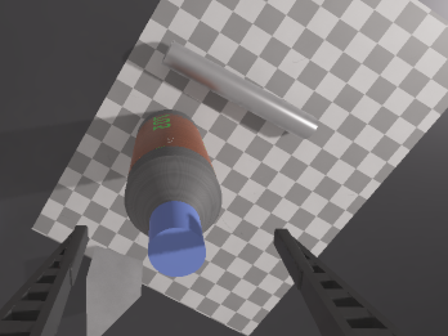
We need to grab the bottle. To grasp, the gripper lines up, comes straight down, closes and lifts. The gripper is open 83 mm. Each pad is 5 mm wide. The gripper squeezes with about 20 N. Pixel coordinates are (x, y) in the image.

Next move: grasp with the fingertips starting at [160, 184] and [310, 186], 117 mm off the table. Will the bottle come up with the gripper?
No.
